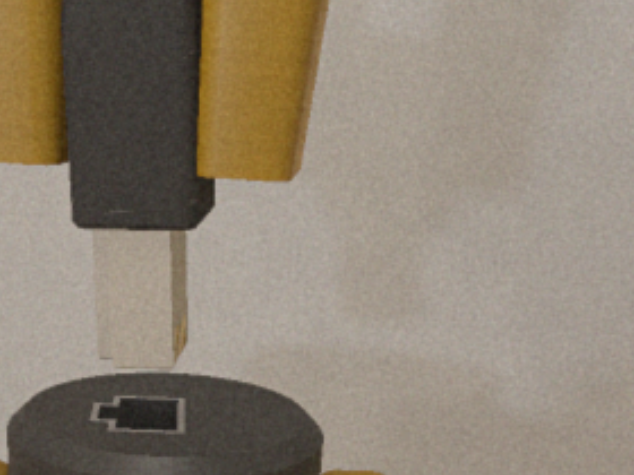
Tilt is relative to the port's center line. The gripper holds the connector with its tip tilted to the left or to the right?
The tip is tilted to the right.
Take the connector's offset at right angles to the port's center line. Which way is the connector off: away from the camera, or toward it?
toward
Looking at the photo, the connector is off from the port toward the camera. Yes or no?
Yes
